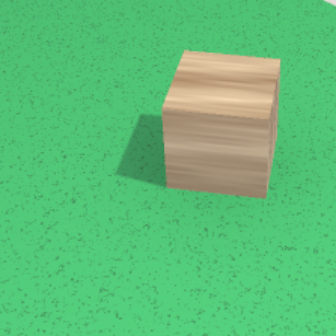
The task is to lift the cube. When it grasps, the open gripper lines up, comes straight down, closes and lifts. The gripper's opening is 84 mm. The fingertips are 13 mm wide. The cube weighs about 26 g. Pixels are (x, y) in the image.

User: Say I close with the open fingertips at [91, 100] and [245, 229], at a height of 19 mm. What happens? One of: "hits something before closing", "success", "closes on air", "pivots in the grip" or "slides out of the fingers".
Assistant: slides out of the fingers
